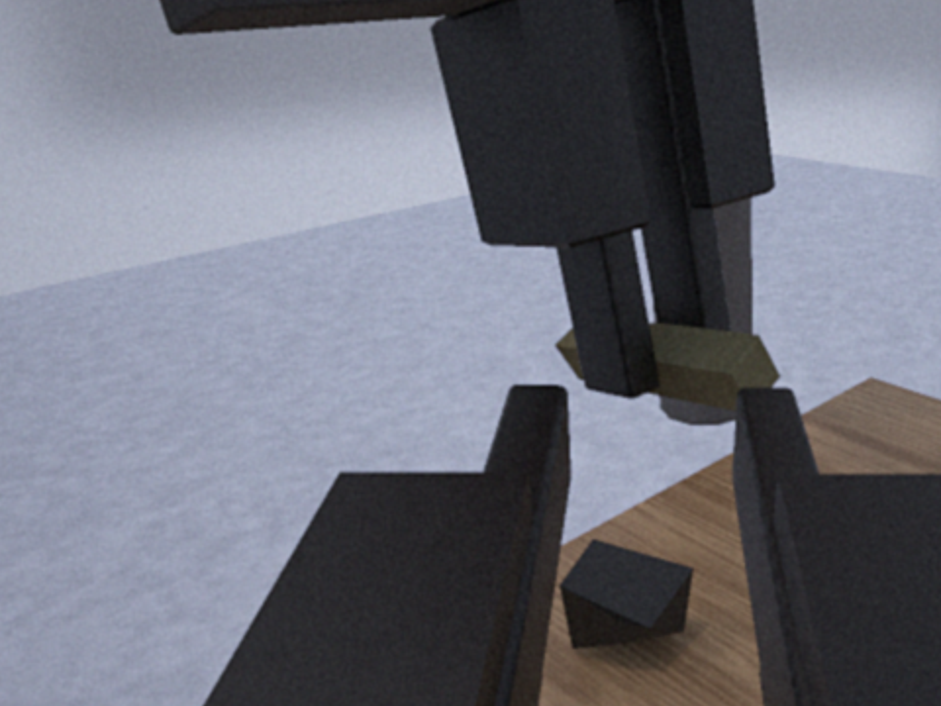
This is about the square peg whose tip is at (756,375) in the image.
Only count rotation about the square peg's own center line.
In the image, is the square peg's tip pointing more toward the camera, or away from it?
toward

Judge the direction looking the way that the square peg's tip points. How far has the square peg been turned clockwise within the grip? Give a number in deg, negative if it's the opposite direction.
24
